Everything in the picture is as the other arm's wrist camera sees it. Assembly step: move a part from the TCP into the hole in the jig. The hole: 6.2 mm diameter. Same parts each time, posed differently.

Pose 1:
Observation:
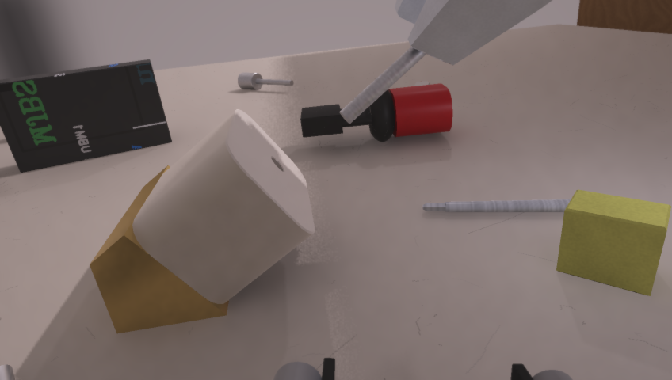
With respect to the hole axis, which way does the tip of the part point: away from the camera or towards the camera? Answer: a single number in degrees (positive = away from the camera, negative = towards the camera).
-10.0
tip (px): (344, 117)

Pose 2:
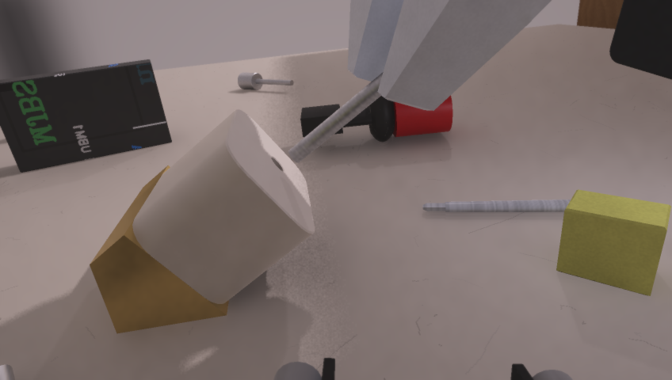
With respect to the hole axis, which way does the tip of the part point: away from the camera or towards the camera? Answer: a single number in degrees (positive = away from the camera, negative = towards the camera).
6.6
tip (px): (293, 156)

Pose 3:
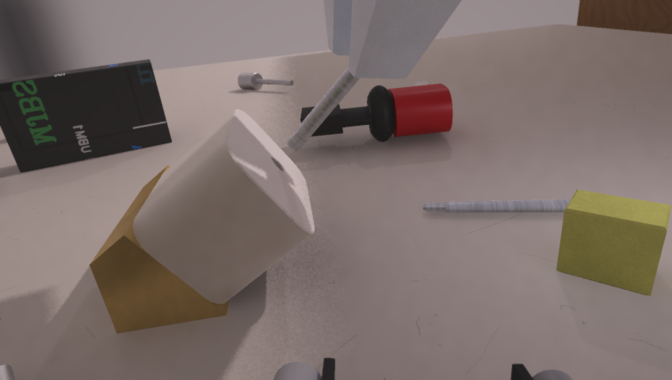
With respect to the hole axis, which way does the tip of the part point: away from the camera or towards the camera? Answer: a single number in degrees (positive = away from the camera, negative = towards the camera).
6.2
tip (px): (292, 146)

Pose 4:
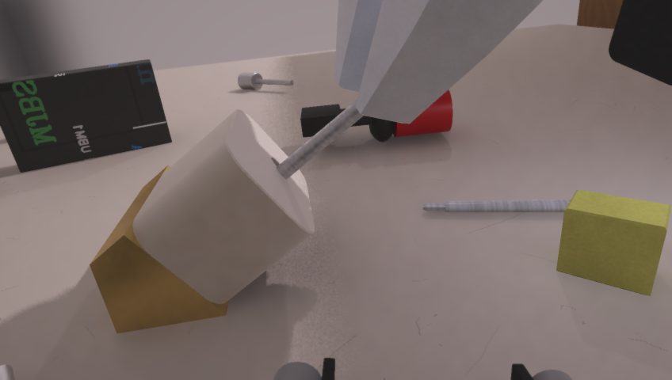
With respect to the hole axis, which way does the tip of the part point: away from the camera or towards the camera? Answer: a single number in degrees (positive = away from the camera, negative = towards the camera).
-2.2
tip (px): (281, 173)

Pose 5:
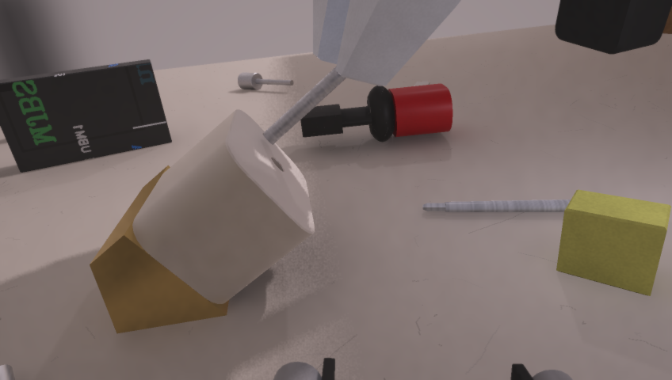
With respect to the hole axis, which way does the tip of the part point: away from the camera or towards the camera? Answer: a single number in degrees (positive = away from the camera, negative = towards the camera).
-5.6
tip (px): (267, 139)

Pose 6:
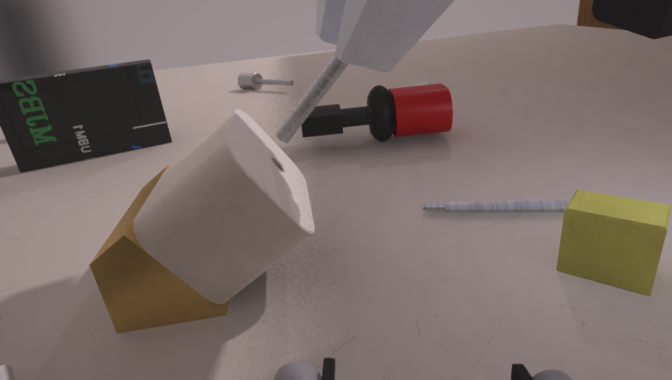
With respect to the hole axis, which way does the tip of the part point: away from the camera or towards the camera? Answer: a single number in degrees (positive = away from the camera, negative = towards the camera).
7.3
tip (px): (281, 138)
